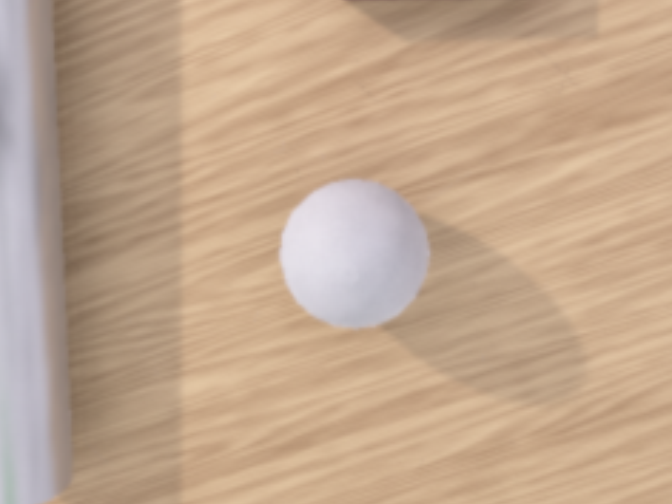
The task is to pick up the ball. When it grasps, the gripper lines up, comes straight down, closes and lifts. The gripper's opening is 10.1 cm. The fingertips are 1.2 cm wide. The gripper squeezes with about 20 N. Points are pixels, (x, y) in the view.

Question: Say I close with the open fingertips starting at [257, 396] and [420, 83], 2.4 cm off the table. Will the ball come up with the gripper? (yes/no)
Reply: yes
